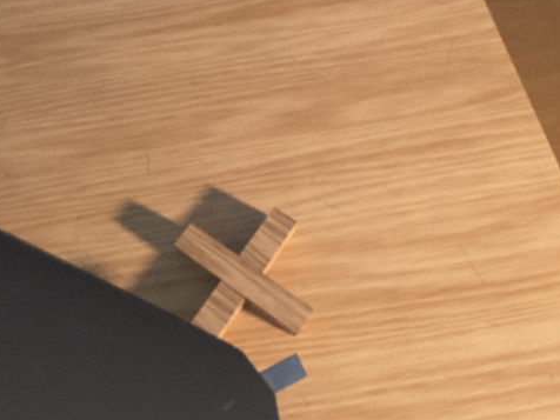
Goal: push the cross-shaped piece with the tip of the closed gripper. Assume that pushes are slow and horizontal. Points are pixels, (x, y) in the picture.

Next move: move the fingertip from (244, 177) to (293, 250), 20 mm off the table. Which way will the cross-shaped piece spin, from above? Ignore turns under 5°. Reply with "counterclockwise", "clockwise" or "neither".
clockwise
